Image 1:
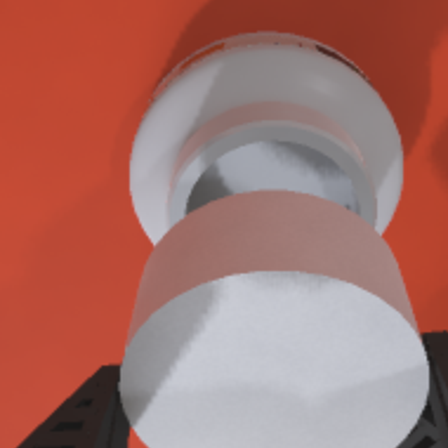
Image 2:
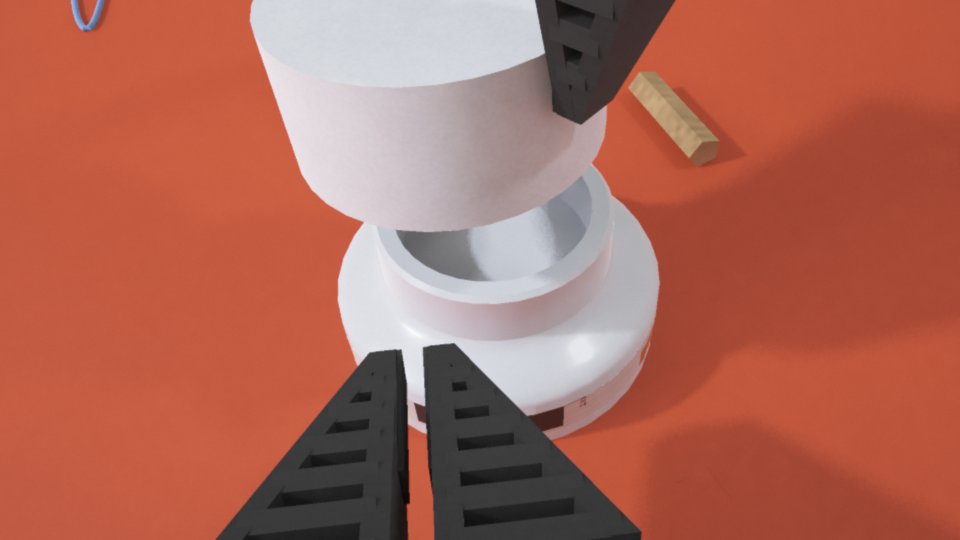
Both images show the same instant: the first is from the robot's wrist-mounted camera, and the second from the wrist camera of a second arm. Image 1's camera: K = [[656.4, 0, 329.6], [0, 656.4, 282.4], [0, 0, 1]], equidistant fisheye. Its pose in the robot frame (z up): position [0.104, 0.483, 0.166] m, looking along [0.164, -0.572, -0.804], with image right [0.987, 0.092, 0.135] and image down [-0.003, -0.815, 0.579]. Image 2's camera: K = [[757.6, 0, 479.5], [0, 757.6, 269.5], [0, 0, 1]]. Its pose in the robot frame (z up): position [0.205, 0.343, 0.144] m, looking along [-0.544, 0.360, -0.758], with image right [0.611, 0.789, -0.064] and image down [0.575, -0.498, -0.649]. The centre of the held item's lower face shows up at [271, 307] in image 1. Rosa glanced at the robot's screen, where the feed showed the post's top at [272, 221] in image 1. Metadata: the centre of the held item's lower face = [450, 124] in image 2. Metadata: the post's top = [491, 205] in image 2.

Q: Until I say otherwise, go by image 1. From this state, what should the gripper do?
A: Swing the held item's tail end 2 degrees right, pivoting on its leading end. Shift the held item 2 mm right and 7 mm toward the camera. Then slide it straight on.
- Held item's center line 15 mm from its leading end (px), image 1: [273, 356]
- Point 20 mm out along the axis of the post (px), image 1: [278, 270]
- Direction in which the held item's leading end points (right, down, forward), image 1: [-0.09, -0.58, 0.81]
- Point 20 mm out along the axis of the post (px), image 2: [486, 127]
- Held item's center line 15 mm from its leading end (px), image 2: [439, 49]
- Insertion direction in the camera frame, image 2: [0.06, 0.65, 0.76]
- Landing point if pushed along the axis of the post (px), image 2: [461, 217]
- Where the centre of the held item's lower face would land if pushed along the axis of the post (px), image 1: [265, 246]
